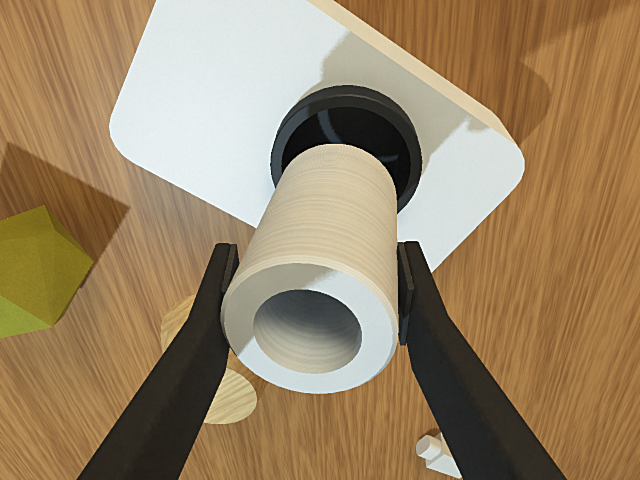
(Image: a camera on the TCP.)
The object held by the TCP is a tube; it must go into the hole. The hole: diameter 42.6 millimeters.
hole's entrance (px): (345, 169)
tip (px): (336, 200)
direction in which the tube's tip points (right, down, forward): [0.13, -0.51, 0.85]
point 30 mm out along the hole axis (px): (344, 217)
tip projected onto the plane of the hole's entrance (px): (337, 184)
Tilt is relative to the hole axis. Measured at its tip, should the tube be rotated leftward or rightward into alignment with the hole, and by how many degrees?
Leftward, 4°
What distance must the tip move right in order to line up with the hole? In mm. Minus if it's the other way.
2.6
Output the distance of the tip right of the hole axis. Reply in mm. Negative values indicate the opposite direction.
-2.6
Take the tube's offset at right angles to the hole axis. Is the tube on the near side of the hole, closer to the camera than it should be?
No
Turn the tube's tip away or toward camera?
toward
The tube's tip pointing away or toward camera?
away
